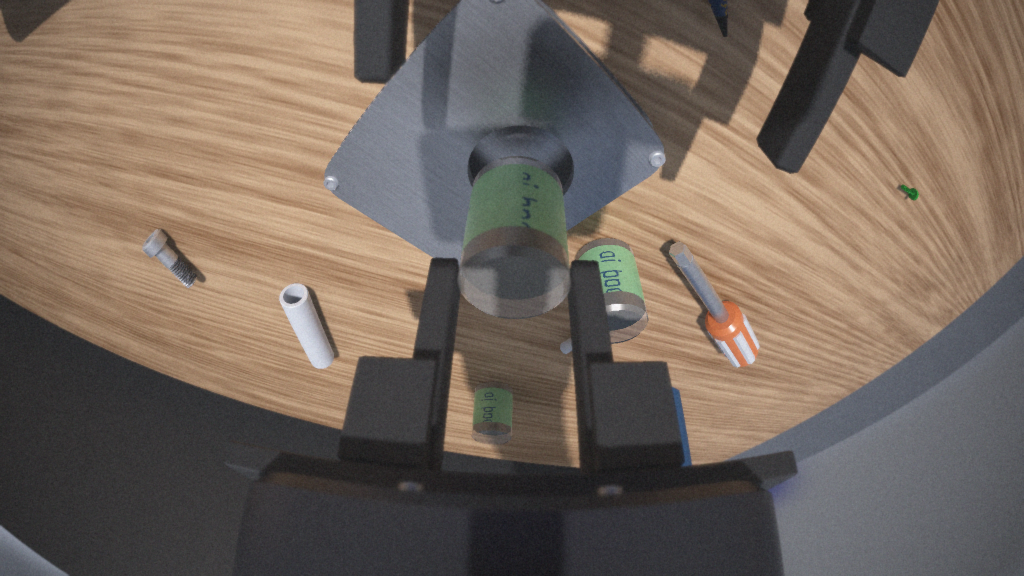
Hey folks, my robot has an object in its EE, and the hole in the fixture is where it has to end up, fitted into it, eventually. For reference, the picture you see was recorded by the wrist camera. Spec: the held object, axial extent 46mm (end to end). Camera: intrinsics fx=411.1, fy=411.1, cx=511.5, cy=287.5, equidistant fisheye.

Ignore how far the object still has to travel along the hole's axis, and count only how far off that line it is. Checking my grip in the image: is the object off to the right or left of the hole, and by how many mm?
Left, 1 mm
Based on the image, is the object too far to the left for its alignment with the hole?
Yes
